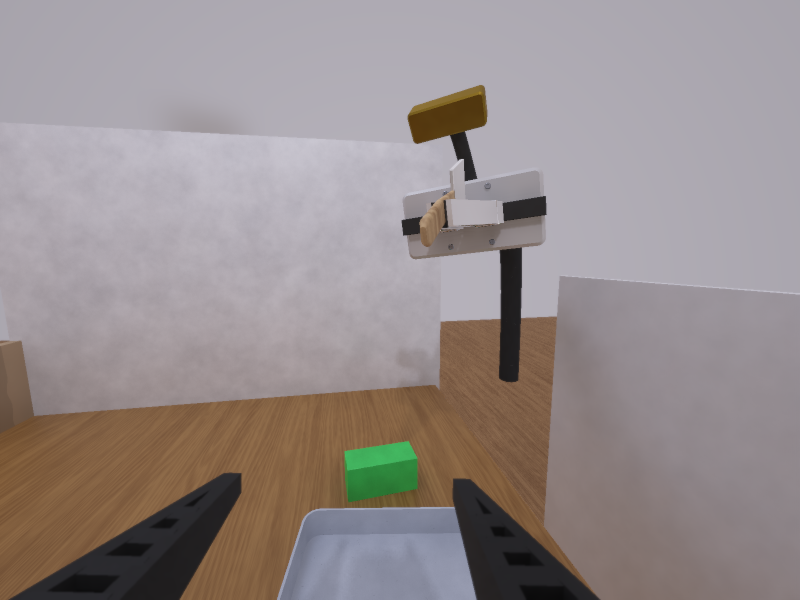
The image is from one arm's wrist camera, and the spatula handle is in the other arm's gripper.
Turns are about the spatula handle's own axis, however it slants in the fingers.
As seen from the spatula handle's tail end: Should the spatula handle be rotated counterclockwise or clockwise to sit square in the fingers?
clockwise
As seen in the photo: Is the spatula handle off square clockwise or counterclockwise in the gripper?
clockwise
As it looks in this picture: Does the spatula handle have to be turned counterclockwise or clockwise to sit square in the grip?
counterclockwise
